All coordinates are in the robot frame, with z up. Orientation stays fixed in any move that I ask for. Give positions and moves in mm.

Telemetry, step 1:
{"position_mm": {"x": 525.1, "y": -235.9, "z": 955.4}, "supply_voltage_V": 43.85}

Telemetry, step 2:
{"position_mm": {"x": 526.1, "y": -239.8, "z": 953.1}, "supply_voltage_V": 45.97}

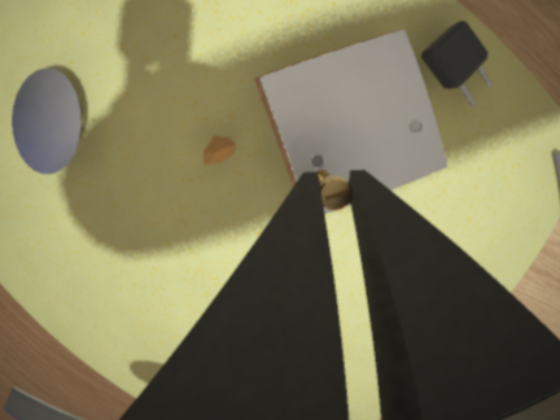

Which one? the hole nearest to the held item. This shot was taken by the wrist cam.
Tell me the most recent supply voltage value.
45.97 V

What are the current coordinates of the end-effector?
{"x": 526.1, "y": -239.8, "z": 953.1}
